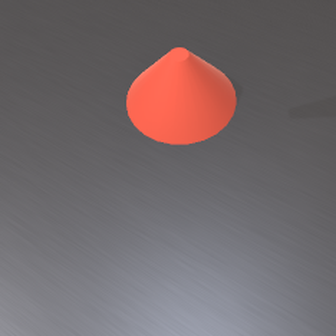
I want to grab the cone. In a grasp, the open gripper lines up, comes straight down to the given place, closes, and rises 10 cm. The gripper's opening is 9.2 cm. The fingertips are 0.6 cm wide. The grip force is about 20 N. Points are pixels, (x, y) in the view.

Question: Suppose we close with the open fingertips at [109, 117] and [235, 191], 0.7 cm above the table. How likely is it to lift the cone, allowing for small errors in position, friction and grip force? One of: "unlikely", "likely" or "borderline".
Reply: unlikely
